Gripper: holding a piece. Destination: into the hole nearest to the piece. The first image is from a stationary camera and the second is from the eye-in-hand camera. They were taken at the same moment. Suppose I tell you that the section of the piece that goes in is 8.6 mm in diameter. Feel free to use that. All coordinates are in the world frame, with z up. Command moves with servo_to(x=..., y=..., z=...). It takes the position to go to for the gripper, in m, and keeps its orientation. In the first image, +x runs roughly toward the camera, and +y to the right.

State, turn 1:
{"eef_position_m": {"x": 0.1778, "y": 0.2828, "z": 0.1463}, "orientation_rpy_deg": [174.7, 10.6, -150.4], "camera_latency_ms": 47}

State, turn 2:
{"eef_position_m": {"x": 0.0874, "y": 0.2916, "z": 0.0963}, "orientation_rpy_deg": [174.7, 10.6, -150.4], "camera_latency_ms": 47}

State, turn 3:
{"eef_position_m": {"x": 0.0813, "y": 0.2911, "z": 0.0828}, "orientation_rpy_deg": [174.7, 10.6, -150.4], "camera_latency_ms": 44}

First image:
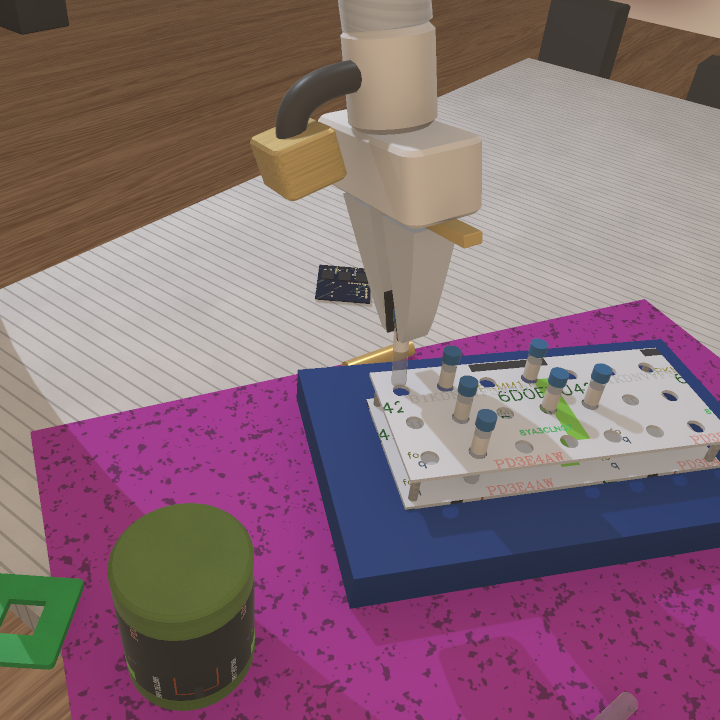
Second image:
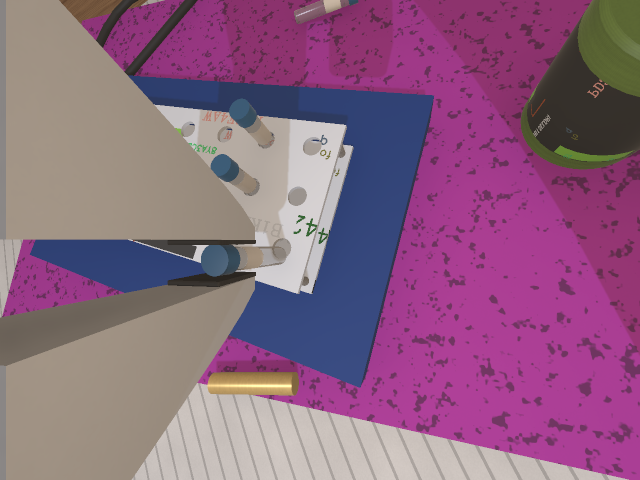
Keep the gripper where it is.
servo_to(x=0.0813, y=0.2911, z=0.0828)
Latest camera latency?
44 ms
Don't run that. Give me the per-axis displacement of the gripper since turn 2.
{"x": -0.0061, "y": -0.0005, "z": -0.0135}
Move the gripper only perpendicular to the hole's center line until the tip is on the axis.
servo_to(x=0.0847, y=0.2929, z=0.0828)
